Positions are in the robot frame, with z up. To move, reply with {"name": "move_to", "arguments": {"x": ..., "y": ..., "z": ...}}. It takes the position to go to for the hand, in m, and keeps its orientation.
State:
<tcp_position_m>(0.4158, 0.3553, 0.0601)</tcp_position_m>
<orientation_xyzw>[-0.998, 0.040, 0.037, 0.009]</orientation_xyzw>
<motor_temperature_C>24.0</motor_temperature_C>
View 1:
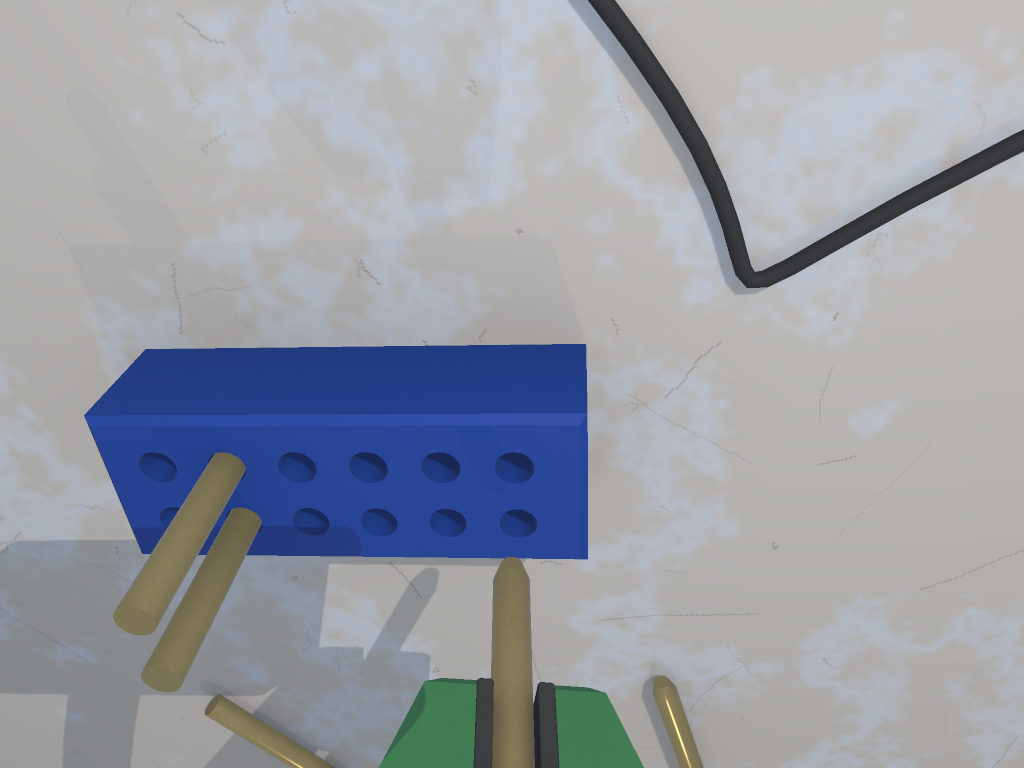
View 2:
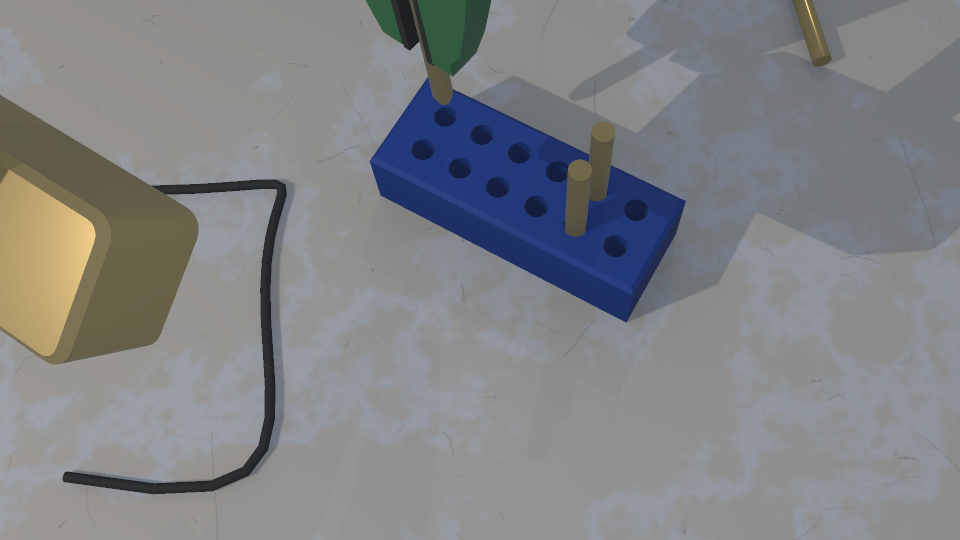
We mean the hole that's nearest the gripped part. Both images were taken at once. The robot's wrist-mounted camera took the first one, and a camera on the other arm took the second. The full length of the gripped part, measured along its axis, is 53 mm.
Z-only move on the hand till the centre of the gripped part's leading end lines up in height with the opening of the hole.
{"name": "move_to", "arguments": {"x": 0.4158, "y": 0.3553, "z": 0.0503}}
